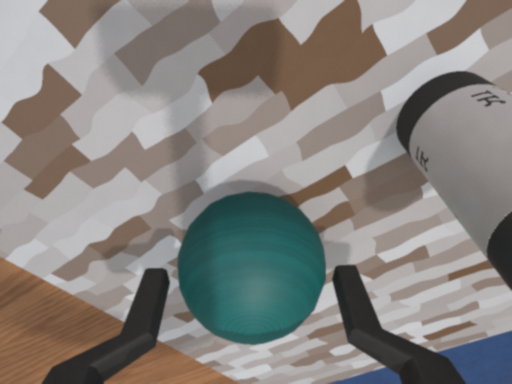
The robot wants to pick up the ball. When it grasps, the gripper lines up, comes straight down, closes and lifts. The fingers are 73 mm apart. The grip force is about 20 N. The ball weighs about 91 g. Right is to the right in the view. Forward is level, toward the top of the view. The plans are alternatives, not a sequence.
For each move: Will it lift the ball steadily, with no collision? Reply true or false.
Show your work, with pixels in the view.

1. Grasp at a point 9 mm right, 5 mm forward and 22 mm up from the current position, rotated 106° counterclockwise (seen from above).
Open fingertips: (247, 254) and (293, 357)
Their height above the table: 61 mm
Way in: clear.
The fingers overlap it by 5 mm from their tips.
They meet a corner or a slope.
That's too steep for friction to hold.
Answer: false

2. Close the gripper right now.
Open fingertips: (168, 276) and (333, 273)
Their height above the table: 39 mm
Way in: clear.
The fingers overlap it by 27 mm from their tips.
Width at the pads: 64 mm
Once gripped, the pads press on it about 10° from head-on.
Weight: about 91 g
Center of mass: (251, 264), 1 mm horizontally from the middle of where it's gripped
The pads can hold that.
Answer: true

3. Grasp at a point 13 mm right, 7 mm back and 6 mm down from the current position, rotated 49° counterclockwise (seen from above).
Open fingertips: (229, 307) and (337, 232)
Their height above the table: 33 mm
Way in: clear.
The fingers overlap it by 32 mm from their tips.
Width at the pads: 61 mm
Once gripped, the pads press on it about 20° from head-on.
Weight: about 91 g
Center of mass: (251, 264), 15 mm horizontally from the middle of where it's gripped
The pads can hold that.
Answer: true
